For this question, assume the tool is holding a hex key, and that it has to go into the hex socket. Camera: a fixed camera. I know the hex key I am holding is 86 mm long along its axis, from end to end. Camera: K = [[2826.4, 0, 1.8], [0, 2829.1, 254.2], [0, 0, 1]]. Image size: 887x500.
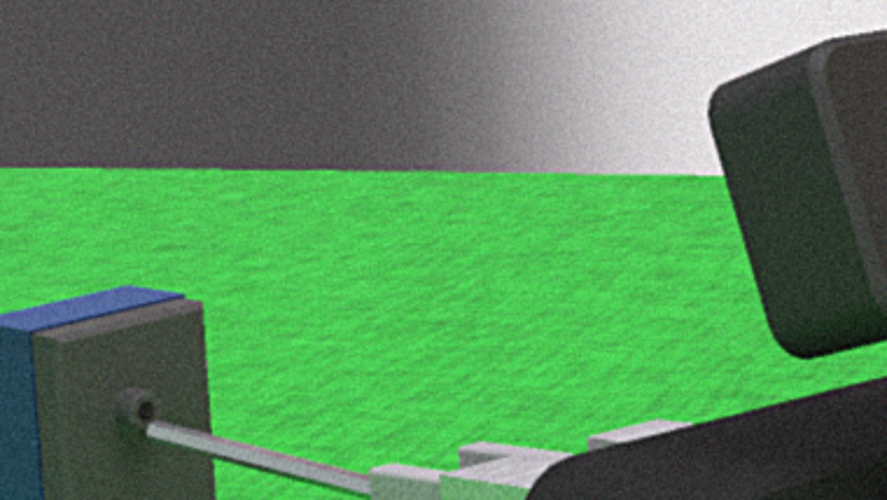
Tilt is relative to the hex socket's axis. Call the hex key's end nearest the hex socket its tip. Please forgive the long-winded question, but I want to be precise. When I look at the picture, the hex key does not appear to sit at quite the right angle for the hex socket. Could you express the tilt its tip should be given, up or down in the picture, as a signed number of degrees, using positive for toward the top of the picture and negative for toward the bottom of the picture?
-2°
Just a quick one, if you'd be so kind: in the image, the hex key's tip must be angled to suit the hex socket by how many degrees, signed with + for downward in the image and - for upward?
+2°
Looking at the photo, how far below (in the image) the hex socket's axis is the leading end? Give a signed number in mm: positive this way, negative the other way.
3
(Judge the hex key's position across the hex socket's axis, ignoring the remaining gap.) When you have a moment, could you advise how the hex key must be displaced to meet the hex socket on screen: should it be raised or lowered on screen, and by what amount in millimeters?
Raised, 3 mm
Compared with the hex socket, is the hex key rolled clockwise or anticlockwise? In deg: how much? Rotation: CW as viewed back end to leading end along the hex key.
Can't tell exactly from this view: probably between 8 deg clockwise and 25 deg anticlockwise. I'd look again from closer, or from another side.
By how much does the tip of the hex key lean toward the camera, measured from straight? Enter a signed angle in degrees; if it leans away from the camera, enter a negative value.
9°
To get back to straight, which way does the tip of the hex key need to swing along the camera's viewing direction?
Away from the camera
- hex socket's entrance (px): (146, 411)
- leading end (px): (152, 430)
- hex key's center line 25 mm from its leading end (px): (250, 456)
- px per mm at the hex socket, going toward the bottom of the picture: 5.1
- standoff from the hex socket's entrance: 3 mm
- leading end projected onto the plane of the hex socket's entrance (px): (143, 428)
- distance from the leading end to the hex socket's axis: 3 mm
